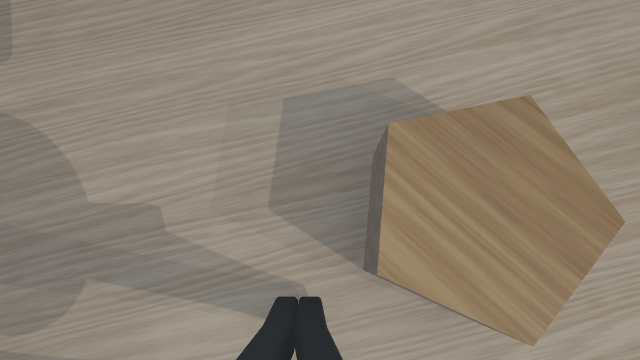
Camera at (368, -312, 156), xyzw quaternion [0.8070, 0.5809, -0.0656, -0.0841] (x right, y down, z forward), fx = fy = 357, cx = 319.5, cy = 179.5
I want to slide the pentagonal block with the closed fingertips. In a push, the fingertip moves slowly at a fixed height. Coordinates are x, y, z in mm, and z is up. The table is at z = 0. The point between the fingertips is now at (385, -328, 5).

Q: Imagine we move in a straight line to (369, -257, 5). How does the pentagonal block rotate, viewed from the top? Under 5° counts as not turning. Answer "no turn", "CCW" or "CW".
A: no turn
